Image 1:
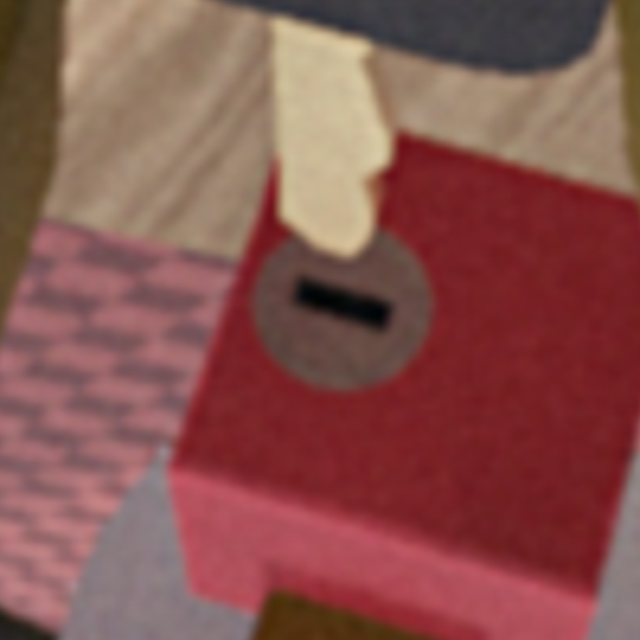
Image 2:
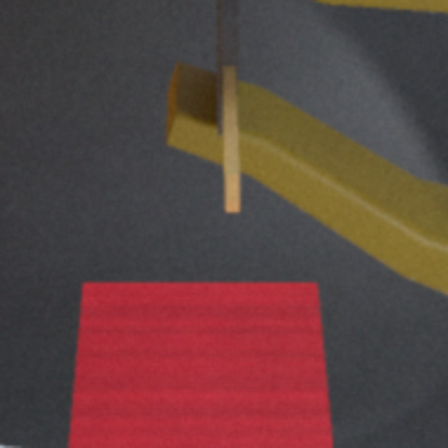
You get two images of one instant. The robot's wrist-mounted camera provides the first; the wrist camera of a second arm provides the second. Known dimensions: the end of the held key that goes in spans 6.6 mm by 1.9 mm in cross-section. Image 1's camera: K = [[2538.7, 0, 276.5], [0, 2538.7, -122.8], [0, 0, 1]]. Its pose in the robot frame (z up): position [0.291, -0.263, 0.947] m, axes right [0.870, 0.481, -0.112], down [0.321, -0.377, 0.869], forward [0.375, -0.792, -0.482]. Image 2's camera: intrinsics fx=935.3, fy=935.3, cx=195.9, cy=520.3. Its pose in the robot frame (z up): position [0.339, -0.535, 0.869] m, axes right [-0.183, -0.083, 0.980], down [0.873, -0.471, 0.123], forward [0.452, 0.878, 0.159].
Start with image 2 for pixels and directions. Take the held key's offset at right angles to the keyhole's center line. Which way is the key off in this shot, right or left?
It's off to the right.
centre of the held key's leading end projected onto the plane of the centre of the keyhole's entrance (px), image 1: (339, 373)
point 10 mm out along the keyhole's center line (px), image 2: (199, 270)
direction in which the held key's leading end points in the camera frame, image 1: [0.02, 0.51, 0.86]
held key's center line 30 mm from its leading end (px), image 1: (339, 9)
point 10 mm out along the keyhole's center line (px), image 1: (342, 250)
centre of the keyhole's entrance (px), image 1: (342, 304)
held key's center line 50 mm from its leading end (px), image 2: (226, 15)
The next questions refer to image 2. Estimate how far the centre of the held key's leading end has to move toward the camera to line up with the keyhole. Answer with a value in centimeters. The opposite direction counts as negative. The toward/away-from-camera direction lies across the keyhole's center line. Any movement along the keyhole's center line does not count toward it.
+0.15
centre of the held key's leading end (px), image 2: (232, 206)
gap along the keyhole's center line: 2.47 cm
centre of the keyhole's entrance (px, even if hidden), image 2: (199, 323)
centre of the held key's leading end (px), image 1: (340, 236)
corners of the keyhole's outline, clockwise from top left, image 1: (299, 274), (395, 302), (385, 334), (289, 305)
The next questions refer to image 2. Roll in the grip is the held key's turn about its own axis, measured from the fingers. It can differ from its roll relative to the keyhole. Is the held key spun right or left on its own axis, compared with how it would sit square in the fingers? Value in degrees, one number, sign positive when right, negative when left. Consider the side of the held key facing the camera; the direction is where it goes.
-18
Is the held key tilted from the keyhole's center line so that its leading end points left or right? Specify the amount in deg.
0°
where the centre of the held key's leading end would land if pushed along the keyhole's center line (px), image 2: (236, 331)
